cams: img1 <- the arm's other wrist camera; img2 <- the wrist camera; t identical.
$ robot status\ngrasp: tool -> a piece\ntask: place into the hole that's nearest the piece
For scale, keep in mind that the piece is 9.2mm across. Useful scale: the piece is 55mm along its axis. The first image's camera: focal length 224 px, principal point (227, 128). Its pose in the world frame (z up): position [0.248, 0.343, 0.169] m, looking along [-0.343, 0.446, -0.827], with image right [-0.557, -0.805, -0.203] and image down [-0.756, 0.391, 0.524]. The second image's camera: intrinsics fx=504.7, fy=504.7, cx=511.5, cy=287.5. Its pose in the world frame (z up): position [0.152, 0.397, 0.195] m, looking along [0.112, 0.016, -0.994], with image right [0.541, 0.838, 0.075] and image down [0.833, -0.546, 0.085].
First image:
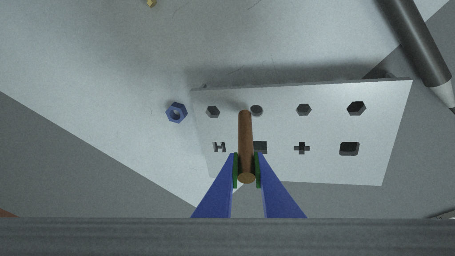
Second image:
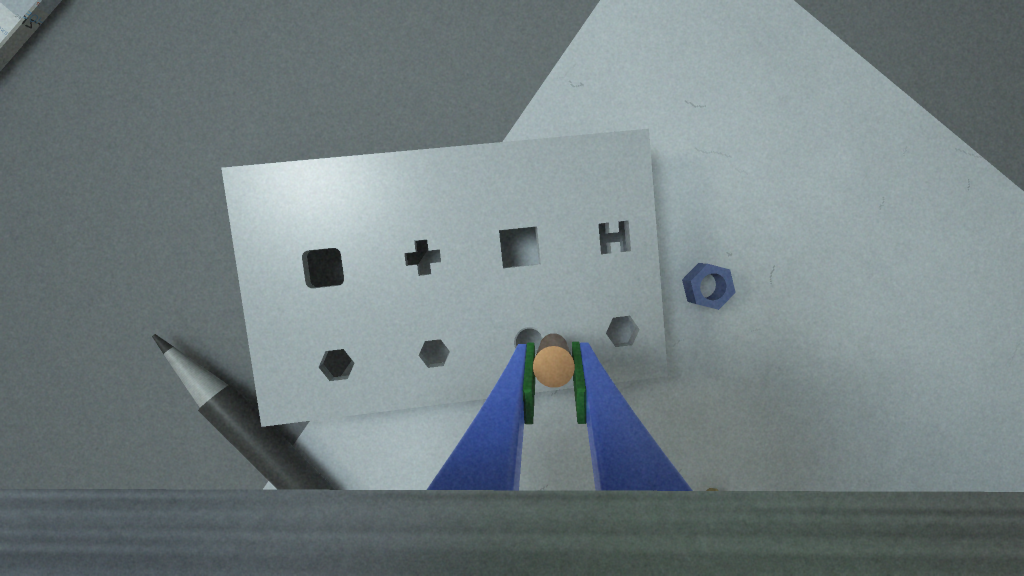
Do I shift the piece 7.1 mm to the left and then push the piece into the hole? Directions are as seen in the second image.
No. Tilt the piece's rear end 9° to the right and 7° toward the bottom of the picture, pivoting on its tip. Then make that move, and guide it straight in.
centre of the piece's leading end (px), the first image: (244, 115)
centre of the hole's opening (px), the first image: (255, 111)
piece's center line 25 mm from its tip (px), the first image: (245, 138)
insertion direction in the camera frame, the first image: [0.20, -0.52, 0.83]
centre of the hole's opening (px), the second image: (529, 342)
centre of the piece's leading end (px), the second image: (553, 347)
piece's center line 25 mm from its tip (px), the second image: (553, 354)
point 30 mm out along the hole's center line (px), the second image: (541, 362)
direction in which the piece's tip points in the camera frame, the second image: [0.08, 0.04, 1.00]
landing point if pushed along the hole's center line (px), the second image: (550, 342)
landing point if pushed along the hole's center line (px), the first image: (246, 110)
